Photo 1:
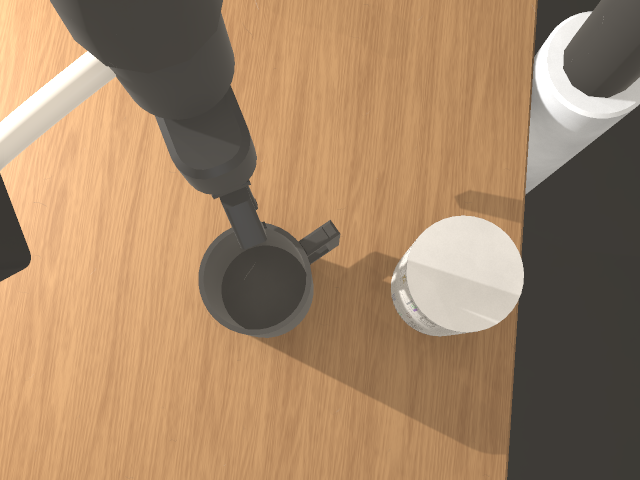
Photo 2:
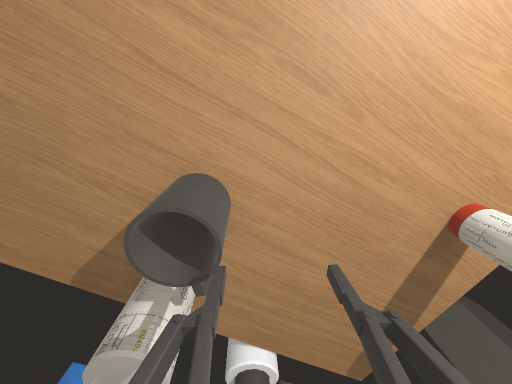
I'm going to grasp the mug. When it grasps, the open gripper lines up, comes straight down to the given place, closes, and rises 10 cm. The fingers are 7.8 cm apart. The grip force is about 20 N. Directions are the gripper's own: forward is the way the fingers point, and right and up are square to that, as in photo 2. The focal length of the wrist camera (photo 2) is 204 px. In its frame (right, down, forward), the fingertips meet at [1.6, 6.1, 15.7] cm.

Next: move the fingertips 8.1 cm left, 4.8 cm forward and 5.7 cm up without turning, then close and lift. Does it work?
No

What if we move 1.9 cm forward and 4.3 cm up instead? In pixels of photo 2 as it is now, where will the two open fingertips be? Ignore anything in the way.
[226, 208] and [326, 208]

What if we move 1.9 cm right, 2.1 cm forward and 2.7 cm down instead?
[250, 277] and [335, 276]

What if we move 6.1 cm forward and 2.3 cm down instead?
[232, 247] and [304, 246]

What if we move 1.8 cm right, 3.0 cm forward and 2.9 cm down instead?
[249, 272] and [329, 271]

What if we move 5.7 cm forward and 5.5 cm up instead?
[230, 179] and [313, 180]

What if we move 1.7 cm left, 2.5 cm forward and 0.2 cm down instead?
[209, 252] and [297, 252]

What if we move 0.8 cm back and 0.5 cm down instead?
[225, 284] and [329, 282]

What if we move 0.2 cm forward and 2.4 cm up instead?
[225, 243] and [330, 242]
